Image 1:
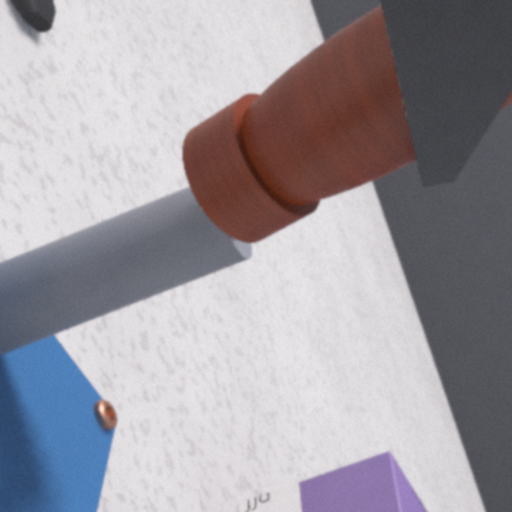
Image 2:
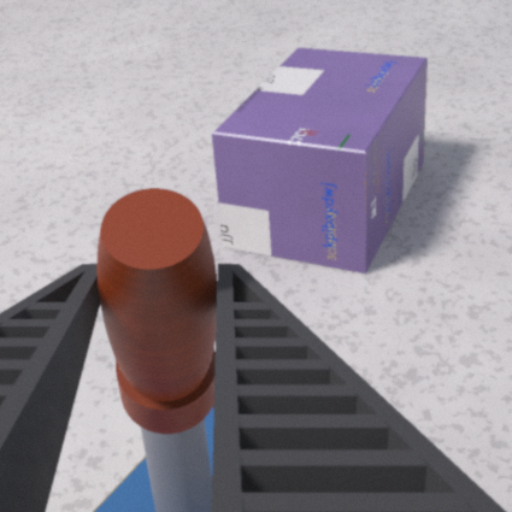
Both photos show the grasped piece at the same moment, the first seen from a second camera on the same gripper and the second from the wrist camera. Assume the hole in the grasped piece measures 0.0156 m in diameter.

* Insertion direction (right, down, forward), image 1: [-0.93, 0.33, 0.15]
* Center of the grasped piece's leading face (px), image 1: (227, 185)
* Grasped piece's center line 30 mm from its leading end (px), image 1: (387, 91)
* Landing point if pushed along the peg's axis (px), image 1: (201, 195)
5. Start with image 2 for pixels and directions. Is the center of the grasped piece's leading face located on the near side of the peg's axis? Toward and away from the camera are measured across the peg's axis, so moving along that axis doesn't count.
Yes
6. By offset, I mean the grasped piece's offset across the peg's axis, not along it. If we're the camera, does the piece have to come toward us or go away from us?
away from us
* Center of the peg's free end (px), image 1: (232, 217)
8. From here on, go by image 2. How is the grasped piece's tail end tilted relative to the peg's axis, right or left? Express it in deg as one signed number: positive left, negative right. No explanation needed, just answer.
-1.3
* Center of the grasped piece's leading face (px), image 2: (168, 389)
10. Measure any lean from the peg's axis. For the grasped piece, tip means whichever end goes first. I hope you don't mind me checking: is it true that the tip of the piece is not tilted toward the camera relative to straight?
Yes
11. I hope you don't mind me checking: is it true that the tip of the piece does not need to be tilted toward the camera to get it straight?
No
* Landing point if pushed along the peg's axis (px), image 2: (171, 405)
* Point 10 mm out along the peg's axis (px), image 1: (288, 195)
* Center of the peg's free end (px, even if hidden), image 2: (163, 362)
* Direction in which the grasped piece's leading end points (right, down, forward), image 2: [0.00, 0.65, 0.76]
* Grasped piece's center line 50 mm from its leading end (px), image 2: (152, 234)
